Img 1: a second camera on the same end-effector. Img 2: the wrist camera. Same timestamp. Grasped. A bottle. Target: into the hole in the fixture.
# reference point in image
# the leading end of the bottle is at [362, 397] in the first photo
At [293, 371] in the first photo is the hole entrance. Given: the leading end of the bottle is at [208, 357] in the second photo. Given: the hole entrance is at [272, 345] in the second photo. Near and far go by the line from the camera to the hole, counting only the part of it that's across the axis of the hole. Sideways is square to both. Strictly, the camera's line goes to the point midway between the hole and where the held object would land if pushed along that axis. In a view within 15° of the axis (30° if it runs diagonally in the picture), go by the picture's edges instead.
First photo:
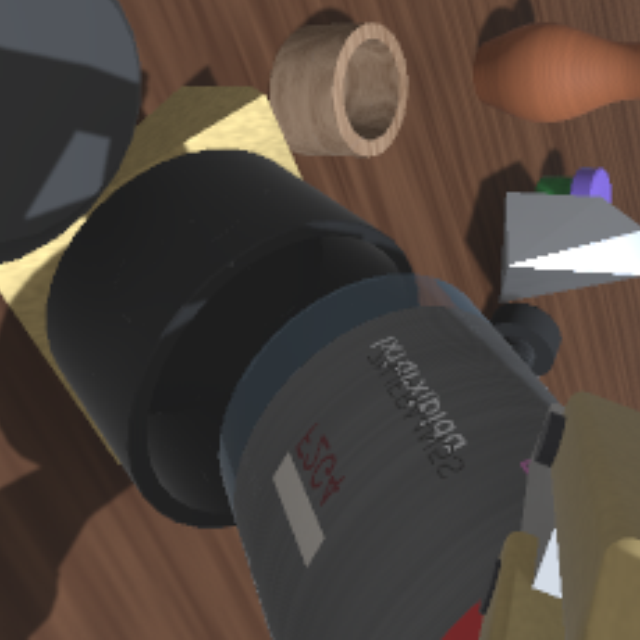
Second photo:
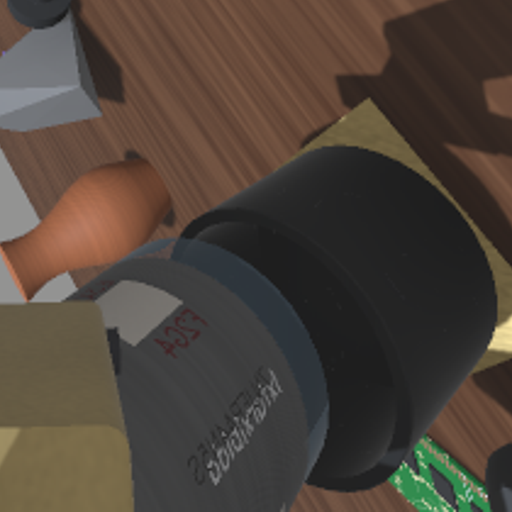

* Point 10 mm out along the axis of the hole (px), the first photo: [320, 397]
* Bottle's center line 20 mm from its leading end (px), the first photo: [403, 469]
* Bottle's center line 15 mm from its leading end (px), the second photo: [175, 394]
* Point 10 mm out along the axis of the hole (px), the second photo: [245, 368]
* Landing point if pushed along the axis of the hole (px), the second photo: [241, 331]
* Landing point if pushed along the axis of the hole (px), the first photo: [329, 366]
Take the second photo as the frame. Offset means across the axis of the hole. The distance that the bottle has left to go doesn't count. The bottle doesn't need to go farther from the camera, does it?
No, it doesn't.
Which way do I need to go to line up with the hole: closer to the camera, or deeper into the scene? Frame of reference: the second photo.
Closer to the camera.
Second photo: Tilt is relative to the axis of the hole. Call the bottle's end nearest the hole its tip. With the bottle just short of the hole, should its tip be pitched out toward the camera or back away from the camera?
Out toward the camera
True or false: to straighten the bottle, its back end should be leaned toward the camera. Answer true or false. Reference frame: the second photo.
false
